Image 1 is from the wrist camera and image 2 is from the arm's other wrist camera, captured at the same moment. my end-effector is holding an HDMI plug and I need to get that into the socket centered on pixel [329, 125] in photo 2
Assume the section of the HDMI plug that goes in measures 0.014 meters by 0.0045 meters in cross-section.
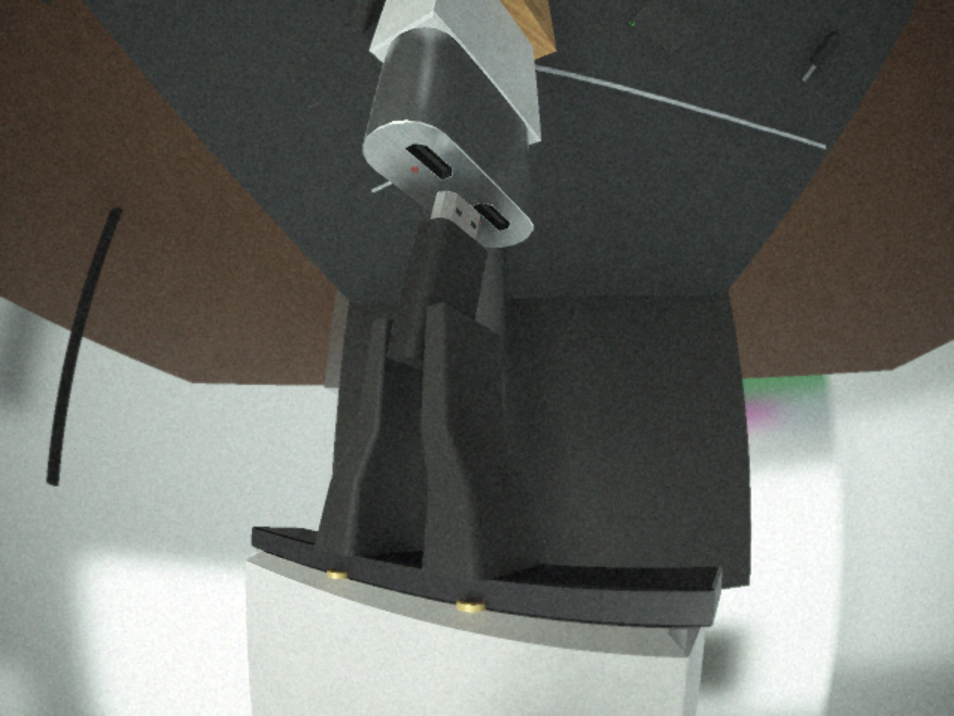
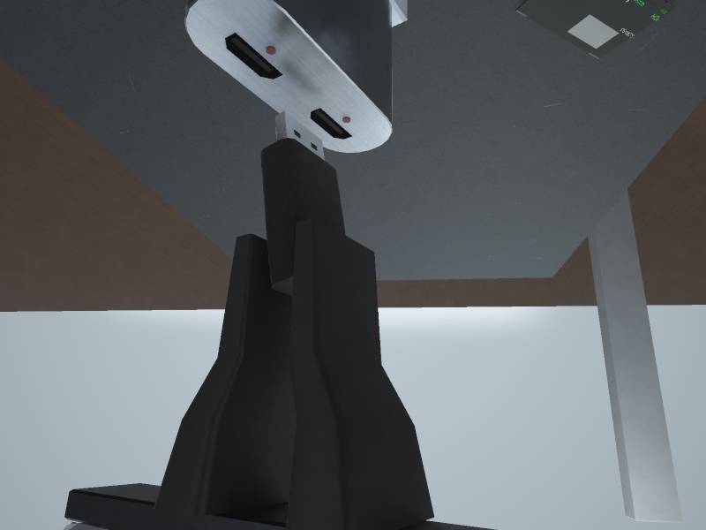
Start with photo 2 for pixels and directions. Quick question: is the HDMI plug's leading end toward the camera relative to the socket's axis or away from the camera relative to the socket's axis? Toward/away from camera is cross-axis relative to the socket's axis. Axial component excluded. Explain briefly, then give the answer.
Photo 2: tip at (296, 129), socket at (329, 125)
Photo 1: tip at (462, 205), socket at (431, 161)
Let g be the gap along the axis, d the offset away from photo 2's camera, and s the offset to the right in photo 2
s ≈ -7.9 mm
In photo 2 it looks 1.4 mm out along the axis: 0.83 g + 0.56 d + 0.02 s = 1.4
In photo 1 it looks 10.0 mm out along the axis: 0.76 g - 0.65 d + 0.03 s = 10.0
Solving: g = 7.0 mm, d = -7.6 mm
Answer: toward
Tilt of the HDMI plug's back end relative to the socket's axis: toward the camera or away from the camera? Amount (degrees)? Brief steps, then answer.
If it were straight, the HDMI plug would be seen about 57° from end-on
It's seen about 51° from end-on
Its back end leans 57 - 51 = 6° toward the camera, so its tip points away from the camera
Answer: toward, 6 degrees
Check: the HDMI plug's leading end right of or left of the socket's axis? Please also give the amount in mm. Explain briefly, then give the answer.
Tip at (296, 129), socket at (329, 125)
Gap along the axis ≈ 7.0 mm
Pushed straight in, it lands at (298, 104)
Its miss has a component of 32.5 px left
Scale that way ≈ 4.09 px/mm
Offset = 32.5 / 4.09 = 7.9 mm
Answer: left, 7.9 mm
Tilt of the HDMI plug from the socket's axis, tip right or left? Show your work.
Tip at (296, 129)
20 mm back along its center line: (304, 203)
If it were straight, that would be at (291, 208)
The difference has a component of 13.5 px right
At about 4.6 px/mm, that's 13.5 / 4.6 = 2.9 mm
Its back end leans asin(2.9 / 20) = 8° that way, so its tip points left
Answer: left
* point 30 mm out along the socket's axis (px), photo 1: (421, 273)
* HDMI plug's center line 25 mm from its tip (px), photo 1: (440, 301)
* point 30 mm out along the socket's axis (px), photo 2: (324, 235)
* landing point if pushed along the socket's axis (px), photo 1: (463, 182)
